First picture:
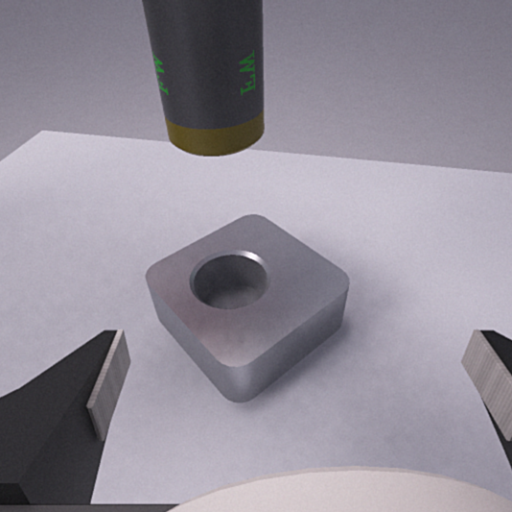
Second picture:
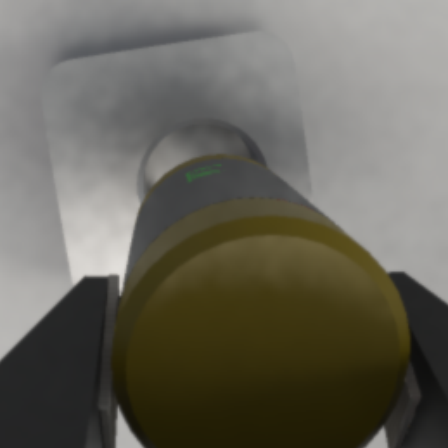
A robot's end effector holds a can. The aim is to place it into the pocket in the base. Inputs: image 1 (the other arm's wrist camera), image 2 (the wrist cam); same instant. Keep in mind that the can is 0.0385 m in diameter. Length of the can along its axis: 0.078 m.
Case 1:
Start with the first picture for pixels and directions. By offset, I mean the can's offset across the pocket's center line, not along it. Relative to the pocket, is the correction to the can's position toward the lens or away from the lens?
Toward the lens
